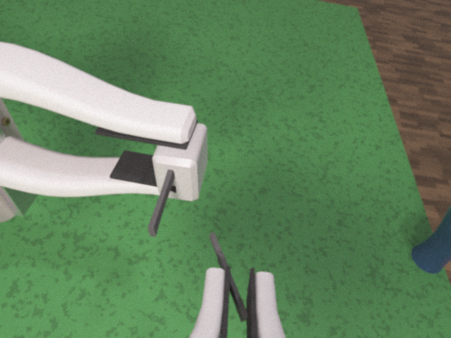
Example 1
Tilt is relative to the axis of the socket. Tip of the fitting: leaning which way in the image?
Left
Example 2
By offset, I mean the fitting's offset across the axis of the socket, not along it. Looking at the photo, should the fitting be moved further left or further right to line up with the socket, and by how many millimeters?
Further left, 20.7 mm
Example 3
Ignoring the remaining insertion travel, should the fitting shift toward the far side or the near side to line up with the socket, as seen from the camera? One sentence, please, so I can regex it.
It should shift toward the near side.
